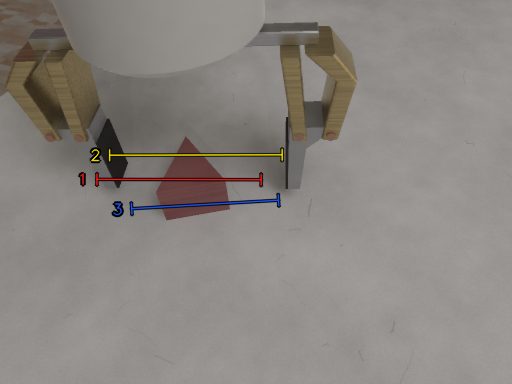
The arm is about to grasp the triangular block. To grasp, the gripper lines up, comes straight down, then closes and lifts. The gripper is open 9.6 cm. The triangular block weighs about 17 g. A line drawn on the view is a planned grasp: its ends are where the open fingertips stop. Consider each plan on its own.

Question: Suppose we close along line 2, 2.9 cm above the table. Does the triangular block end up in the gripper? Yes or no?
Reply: No

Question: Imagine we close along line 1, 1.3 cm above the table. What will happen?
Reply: It's held firmly, and lifts cleanly.
